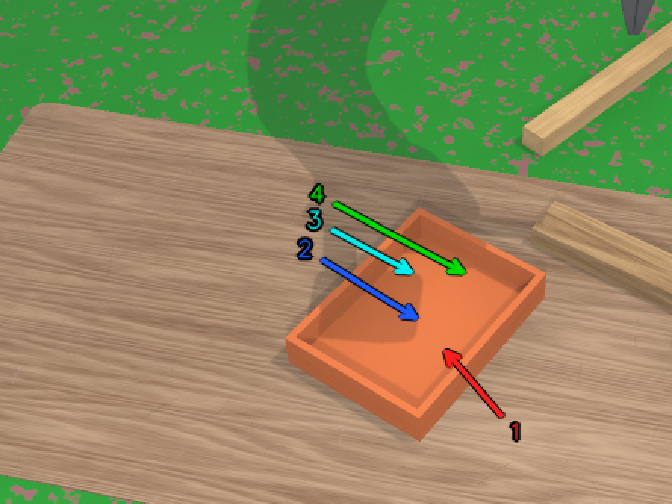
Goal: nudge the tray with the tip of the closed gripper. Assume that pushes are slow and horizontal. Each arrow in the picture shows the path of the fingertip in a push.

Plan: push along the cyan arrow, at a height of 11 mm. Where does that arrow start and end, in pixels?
From (332, 230) to (410, 271)

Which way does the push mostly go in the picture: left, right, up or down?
right

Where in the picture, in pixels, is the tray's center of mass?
(419, 322)

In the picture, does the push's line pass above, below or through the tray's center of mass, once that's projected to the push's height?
Above it

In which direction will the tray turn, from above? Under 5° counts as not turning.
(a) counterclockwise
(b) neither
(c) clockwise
c
